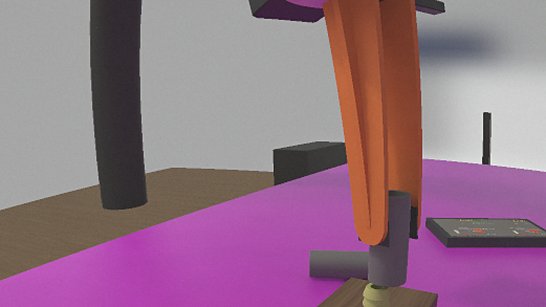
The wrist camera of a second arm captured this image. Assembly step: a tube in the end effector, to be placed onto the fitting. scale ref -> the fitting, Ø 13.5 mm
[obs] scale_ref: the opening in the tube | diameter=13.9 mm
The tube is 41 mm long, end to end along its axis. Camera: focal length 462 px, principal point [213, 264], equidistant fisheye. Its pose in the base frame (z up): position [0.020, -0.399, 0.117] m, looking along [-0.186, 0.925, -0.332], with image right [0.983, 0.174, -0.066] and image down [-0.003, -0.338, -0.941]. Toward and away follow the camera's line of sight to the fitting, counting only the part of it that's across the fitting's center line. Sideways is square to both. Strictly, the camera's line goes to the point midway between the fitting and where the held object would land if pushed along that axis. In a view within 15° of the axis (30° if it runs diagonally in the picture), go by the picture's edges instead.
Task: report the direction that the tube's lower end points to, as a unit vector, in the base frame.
[0.01, 0.00, -1.00]
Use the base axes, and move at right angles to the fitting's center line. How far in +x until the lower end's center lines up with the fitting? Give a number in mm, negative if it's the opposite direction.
-4.7
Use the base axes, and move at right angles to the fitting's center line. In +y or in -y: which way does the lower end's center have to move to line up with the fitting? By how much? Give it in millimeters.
-y, 0.3 mm
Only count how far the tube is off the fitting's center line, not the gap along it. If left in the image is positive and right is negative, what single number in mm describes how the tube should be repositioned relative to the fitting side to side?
+4.5 mm
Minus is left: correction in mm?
-4.5 mm
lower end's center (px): [387, 279]
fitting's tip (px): [377, 286]
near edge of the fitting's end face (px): [376, 290]
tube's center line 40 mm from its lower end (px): [390, 196]
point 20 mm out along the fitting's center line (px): [379, 246]
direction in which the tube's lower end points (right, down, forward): [0.07, 0.94, 0.33]
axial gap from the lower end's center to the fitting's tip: 3.3 mm
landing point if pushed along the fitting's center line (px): [386, 286]
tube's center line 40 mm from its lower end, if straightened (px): [391, 196]
